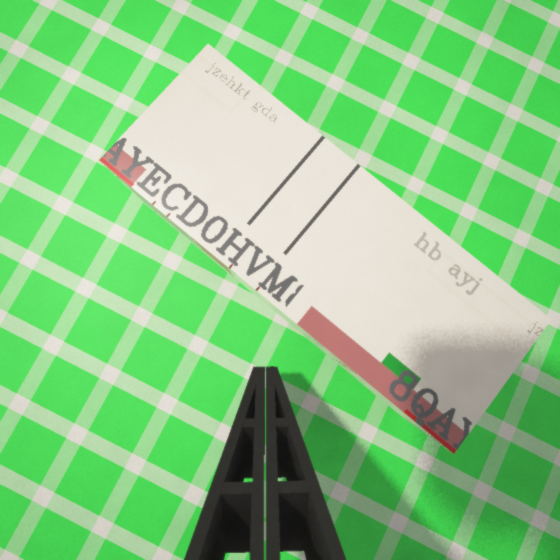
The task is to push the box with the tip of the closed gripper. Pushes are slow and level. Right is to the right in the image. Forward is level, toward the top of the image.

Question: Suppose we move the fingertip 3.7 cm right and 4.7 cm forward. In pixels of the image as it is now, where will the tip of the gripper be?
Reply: [392, 224]

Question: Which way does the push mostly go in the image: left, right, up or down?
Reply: up

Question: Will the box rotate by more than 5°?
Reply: Yes

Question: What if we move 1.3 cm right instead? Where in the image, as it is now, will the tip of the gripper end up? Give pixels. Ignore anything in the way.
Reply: [313, 387]
